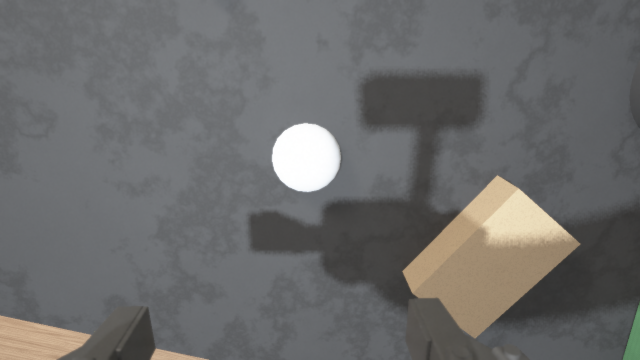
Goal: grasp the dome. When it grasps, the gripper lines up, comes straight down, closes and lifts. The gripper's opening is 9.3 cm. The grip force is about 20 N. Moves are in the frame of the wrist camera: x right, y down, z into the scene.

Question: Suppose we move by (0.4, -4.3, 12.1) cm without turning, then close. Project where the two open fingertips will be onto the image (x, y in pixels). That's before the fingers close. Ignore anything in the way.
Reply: (237, 194) and (371, 192)

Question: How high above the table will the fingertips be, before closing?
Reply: 1.2 cm

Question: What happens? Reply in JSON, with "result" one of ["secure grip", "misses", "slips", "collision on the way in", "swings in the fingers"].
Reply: {"result": "slips"}

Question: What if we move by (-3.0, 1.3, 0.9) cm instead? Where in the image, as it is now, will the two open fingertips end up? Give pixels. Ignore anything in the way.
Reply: (85, 351) and (324, 344)
